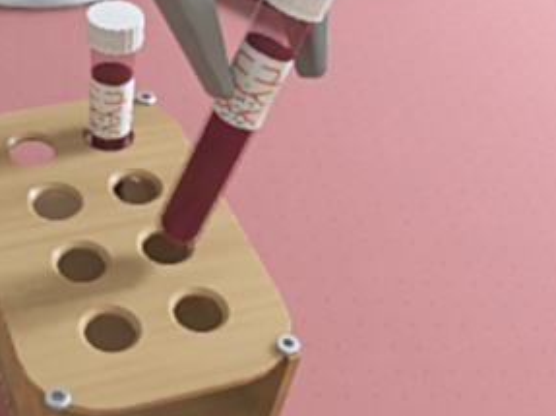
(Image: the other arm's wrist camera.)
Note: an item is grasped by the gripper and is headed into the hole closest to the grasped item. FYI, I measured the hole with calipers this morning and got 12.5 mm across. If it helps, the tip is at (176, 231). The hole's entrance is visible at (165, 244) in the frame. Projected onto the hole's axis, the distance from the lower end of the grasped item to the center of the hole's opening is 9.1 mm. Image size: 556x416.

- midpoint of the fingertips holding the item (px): (268, 87)
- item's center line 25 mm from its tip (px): (217, 150)
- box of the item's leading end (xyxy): [156, 216, 196, 246]
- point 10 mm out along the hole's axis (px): (169, 215)
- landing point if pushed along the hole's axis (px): (172, 257)
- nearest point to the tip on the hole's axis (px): (169, 218)
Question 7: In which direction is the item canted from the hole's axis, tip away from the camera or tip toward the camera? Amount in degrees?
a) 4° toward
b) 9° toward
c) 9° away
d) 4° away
b
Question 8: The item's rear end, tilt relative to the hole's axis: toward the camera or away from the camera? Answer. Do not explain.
away
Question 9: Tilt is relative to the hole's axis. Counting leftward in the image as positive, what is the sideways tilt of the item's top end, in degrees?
-15°
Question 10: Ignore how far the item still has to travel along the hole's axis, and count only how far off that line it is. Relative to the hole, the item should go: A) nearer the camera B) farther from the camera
B
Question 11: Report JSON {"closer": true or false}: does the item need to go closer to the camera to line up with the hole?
{"closer": false}
